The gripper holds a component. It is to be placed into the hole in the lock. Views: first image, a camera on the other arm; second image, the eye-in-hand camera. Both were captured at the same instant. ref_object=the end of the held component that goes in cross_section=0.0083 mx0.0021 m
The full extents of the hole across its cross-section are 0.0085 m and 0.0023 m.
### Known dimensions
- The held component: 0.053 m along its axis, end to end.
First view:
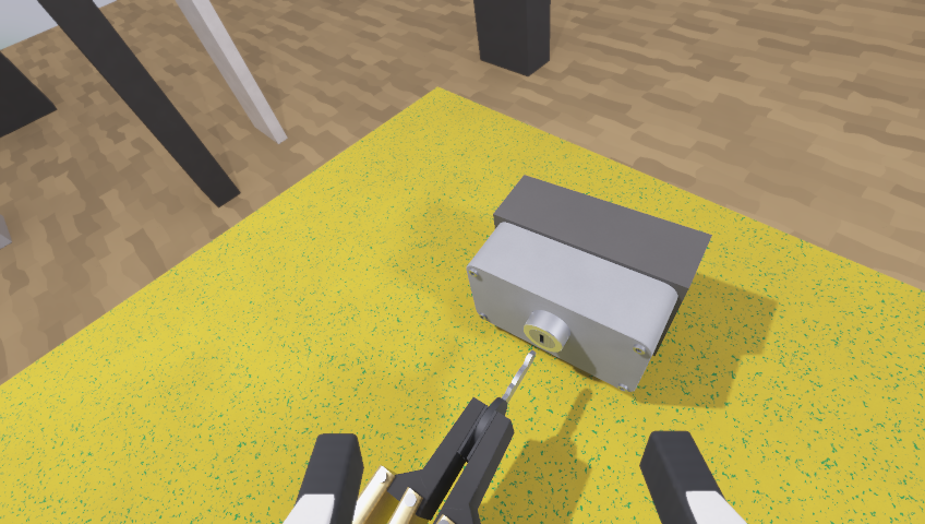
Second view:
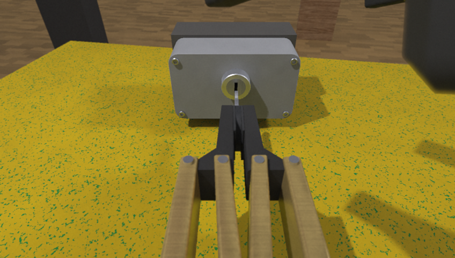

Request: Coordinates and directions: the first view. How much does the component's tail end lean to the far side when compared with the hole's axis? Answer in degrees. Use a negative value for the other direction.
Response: 0

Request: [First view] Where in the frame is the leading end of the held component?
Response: (533, 352)

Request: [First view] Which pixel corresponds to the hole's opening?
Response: (541, 338)

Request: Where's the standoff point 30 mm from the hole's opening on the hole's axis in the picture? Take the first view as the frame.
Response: (510, 390)

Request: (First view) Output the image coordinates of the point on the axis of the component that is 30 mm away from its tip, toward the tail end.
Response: (501, 405)

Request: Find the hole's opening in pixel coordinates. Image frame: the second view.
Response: (235, 87)

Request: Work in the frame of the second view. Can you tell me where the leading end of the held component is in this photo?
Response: (236, 93)

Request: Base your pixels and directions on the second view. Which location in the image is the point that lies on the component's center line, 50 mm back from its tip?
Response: (238, 138)

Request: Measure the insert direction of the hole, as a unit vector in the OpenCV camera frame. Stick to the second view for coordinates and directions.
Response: [0.00, -0.61, 0.79]

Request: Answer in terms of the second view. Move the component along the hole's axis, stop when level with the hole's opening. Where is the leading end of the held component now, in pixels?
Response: (235, 87)

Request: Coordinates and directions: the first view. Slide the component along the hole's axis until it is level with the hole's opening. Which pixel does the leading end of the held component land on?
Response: (541, 338)

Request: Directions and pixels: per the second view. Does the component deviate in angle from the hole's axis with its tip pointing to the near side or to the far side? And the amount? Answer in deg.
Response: 0°
